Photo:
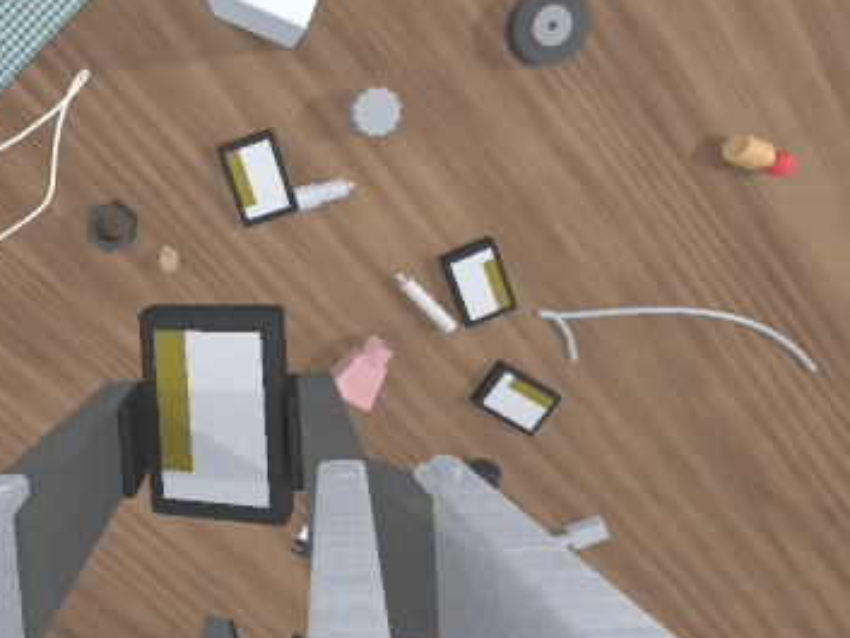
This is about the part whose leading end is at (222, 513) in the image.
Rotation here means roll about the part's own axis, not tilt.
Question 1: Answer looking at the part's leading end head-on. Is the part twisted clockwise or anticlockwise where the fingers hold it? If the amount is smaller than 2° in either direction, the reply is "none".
anticlockwise
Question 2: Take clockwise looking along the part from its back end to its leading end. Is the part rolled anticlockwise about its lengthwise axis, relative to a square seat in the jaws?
no
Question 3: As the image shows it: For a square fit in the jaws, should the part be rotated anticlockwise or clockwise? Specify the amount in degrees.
anticlockwise, 13°
